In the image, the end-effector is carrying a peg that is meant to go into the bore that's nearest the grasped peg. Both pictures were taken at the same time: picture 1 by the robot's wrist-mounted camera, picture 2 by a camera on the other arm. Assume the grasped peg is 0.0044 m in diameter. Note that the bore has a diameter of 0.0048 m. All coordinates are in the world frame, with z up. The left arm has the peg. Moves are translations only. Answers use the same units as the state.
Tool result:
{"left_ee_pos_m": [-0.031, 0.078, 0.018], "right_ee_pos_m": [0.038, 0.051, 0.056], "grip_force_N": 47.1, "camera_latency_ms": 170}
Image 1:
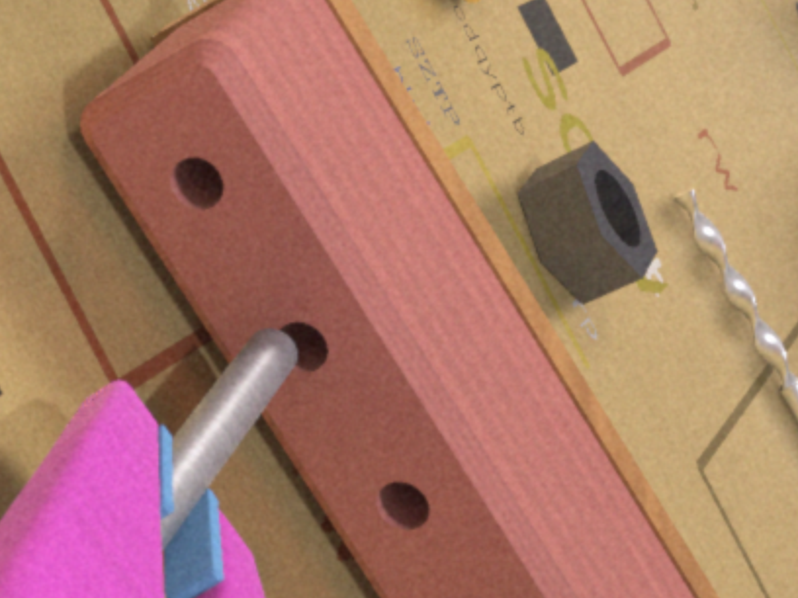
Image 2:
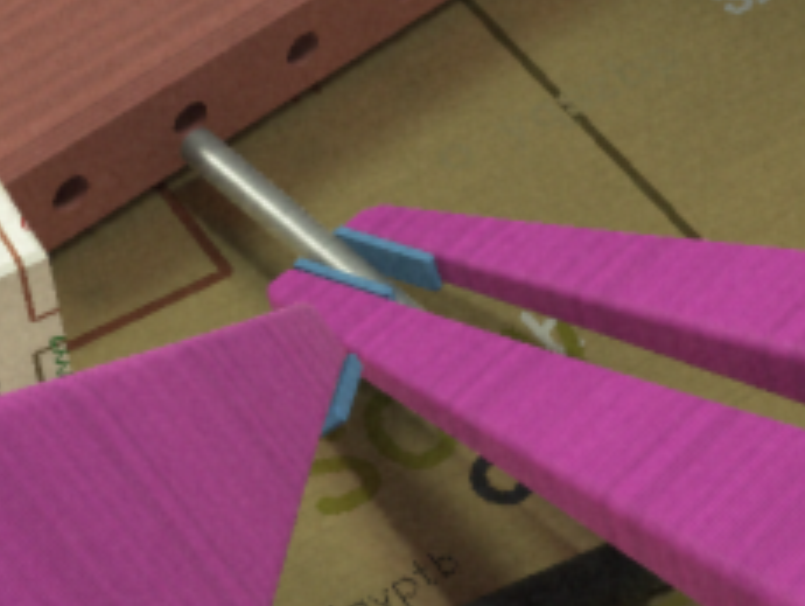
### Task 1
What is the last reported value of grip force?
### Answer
47.1 N
